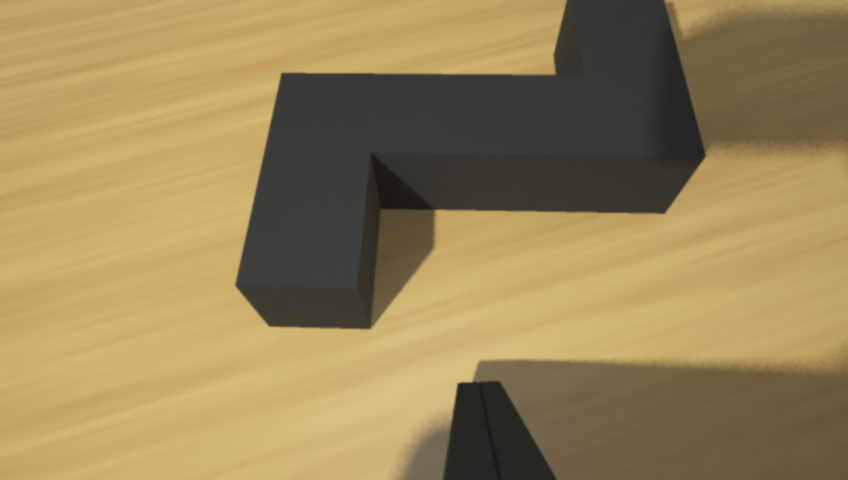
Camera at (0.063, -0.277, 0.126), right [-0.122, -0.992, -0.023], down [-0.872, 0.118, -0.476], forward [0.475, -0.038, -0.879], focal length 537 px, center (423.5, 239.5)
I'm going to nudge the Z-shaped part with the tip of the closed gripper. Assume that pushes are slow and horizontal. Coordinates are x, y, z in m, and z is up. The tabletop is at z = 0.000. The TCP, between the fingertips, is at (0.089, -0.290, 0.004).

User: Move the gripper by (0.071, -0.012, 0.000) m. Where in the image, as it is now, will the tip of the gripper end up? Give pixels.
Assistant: (477, 138)

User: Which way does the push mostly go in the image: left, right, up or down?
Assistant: up

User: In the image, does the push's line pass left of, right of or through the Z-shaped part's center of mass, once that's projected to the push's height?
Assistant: Through it

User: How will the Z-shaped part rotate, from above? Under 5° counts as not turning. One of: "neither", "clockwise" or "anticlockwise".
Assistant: neither
